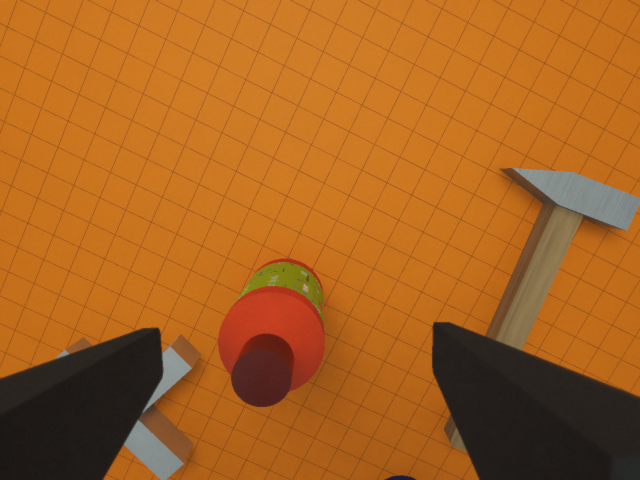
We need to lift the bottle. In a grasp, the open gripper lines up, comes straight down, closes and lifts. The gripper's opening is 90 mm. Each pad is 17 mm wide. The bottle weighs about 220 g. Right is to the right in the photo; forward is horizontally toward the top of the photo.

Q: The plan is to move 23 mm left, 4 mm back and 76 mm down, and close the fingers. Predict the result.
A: The fingers miss it, and close on air.

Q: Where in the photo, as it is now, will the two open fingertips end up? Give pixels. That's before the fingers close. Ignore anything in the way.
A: (170, 299) and (349, 295)

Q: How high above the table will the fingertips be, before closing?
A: 118 mm

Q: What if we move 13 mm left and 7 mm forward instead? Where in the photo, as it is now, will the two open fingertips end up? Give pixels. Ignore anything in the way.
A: (121, 330) and (393, 325)

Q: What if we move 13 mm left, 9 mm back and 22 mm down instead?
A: (149, 349) and (382, 345)
